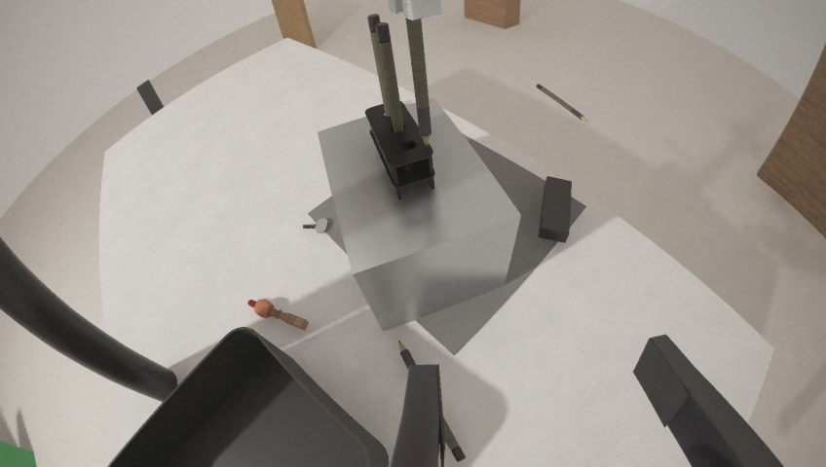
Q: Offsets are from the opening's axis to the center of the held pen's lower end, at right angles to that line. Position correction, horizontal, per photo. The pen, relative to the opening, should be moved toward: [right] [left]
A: Left
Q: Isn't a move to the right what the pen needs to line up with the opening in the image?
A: No
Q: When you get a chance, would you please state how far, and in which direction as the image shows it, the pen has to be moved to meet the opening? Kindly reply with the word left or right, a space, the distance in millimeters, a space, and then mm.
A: left 14 mm
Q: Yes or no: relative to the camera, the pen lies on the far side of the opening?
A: No
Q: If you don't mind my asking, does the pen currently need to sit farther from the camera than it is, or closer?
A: farther
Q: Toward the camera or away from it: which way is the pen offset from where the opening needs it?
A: Toward
